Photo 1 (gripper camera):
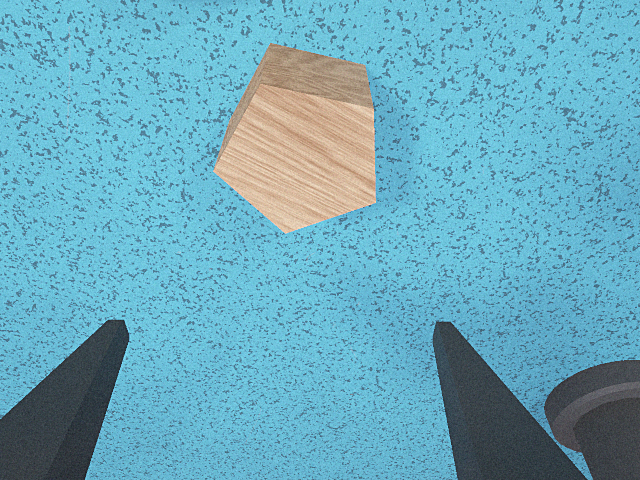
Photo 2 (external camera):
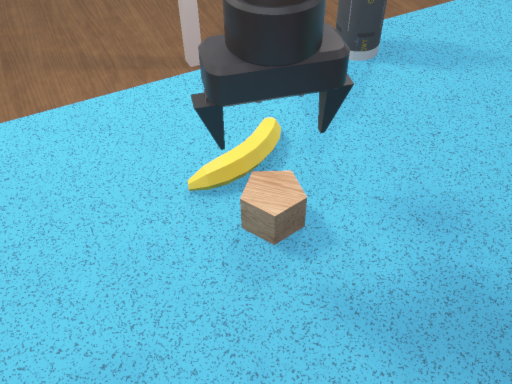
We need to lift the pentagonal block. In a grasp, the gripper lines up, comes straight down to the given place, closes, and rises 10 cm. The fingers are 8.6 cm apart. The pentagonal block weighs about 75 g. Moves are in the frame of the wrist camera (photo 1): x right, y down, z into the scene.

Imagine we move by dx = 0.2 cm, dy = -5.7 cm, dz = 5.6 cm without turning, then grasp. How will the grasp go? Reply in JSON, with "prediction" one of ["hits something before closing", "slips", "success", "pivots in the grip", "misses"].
{"prediction": "success"}

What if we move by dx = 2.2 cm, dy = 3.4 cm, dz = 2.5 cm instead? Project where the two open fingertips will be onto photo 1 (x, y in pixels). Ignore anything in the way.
(221, 416) and (482, 418)

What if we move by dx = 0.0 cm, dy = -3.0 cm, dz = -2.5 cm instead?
(85, 215) and (458, 219)

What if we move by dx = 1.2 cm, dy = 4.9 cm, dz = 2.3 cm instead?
(190, 466) and (453, 467)
